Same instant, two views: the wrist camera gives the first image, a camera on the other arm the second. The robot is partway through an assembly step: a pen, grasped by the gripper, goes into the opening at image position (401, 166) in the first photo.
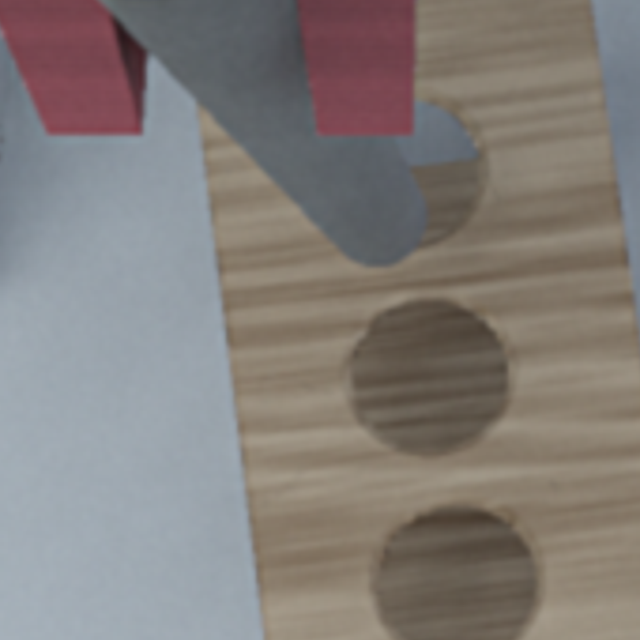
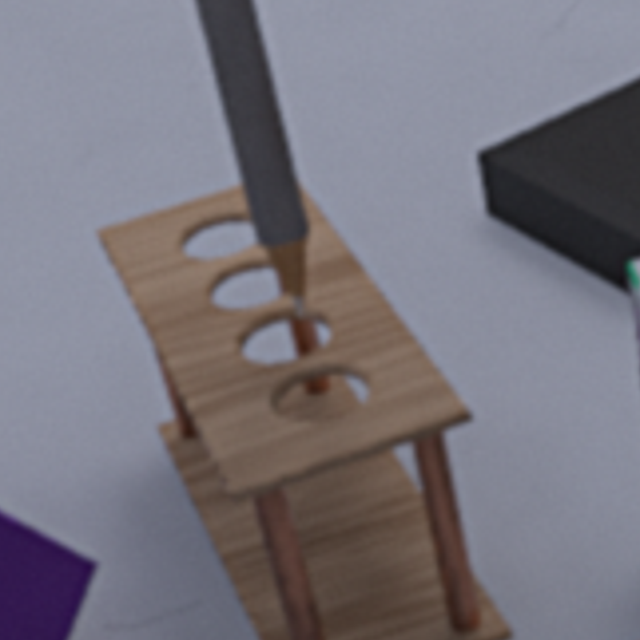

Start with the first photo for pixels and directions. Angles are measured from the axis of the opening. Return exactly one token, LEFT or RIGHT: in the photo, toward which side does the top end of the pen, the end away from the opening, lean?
LEFT
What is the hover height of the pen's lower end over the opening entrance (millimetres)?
8
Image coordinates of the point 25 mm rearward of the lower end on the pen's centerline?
x=361, y=195
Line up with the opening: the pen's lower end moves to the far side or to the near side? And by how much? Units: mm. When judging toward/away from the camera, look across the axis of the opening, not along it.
9 mm to the far side
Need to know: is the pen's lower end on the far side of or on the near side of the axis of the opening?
near side
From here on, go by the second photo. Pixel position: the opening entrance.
x=321, y=392
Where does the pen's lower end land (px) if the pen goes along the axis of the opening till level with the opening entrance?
x=314, y=360
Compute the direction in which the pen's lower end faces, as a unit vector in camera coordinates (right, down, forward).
[0.20, 0.89, 0.41]
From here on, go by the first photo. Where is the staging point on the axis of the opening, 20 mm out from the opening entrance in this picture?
x=384, y=65
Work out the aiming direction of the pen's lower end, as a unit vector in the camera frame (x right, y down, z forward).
[0.00, -0.15, 0.99]
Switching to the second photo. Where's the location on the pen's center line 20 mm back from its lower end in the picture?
x=269, y=181
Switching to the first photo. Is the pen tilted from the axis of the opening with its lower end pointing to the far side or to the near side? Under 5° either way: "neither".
far side
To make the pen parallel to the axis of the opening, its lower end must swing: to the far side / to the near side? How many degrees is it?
14° to the near side
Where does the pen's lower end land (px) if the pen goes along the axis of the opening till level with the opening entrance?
x=394, y=266
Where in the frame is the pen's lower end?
x=388, y=232
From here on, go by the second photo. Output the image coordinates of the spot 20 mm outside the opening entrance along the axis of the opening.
x=291, y=272
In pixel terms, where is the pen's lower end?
x=303, y=314
